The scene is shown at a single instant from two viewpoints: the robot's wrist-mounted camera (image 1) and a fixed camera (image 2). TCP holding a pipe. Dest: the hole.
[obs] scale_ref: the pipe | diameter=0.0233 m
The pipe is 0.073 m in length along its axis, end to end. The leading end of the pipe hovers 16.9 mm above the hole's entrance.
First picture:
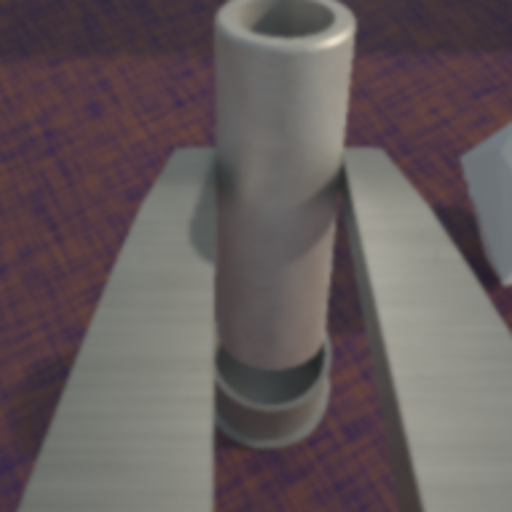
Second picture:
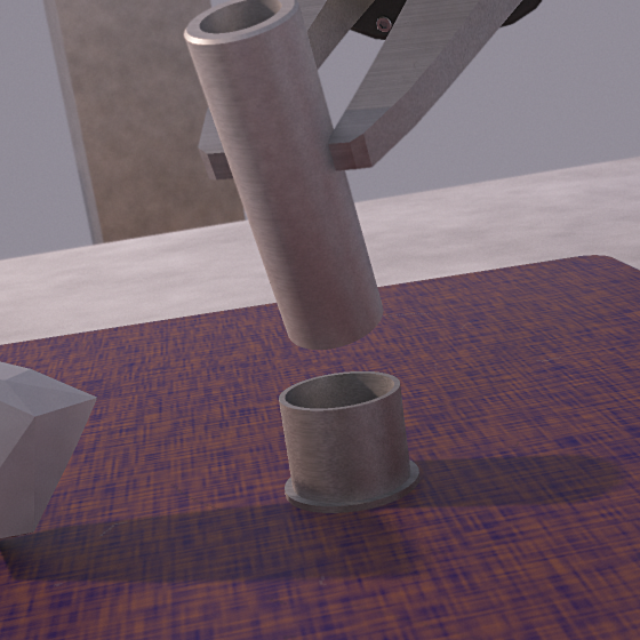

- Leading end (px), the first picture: [270, 328]
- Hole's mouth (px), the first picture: [269, 349]
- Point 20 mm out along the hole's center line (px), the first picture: [273, 314]
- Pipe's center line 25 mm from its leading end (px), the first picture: [274, 239]
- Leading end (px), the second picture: [335, 319]
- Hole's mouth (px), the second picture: [339, 390]
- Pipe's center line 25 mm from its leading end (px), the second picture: [306, 228]
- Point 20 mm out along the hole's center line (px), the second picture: [328, 308]
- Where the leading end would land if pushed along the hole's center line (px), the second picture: [344, 387]
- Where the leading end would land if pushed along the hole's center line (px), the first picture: [266, 356]
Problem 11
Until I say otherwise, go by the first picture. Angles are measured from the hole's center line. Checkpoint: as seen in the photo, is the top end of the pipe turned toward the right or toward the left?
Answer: left
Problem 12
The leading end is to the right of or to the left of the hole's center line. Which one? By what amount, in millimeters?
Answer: 0 mm
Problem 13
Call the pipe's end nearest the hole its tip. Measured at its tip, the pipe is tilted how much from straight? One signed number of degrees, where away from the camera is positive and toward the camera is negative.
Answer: -21°
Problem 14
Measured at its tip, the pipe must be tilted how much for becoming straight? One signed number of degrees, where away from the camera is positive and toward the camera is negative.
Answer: +21°
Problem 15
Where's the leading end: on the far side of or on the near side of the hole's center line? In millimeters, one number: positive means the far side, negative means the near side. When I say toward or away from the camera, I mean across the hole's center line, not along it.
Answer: -2
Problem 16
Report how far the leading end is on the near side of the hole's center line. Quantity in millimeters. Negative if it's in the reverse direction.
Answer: +2
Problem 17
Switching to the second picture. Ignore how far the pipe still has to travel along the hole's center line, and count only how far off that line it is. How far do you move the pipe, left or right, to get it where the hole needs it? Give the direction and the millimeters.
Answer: 1 mm left
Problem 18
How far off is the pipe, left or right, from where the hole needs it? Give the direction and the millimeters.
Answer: 1 mm right
